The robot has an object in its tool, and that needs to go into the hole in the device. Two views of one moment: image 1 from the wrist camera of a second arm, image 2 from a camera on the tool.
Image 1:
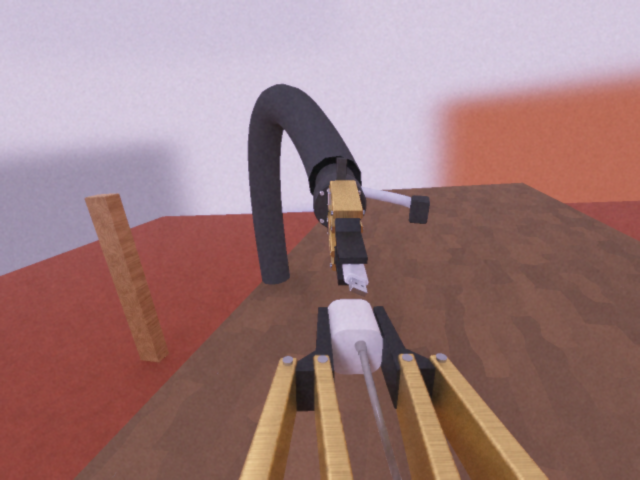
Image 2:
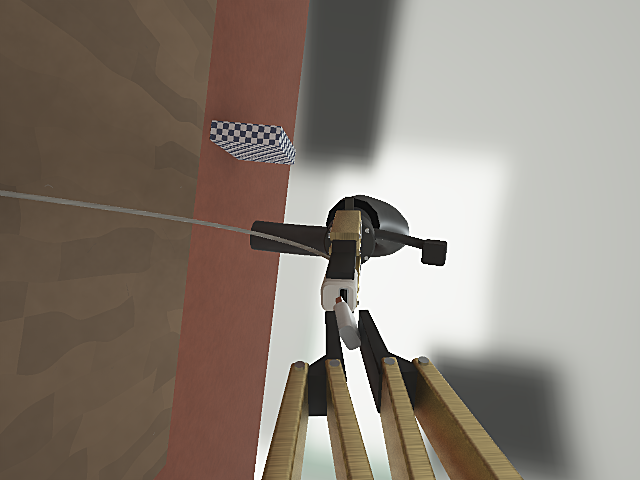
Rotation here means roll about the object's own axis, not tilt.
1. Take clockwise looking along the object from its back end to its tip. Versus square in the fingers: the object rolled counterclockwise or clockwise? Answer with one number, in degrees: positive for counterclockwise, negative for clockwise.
28
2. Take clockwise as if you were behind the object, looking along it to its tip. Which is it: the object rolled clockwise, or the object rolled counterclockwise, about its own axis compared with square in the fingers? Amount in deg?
counterclockwise, 28°
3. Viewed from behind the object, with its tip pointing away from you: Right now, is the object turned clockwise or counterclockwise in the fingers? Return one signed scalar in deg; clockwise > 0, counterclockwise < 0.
-28
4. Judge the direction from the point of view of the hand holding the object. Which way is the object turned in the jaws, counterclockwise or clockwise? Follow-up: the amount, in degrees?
counterclockwise, 28°
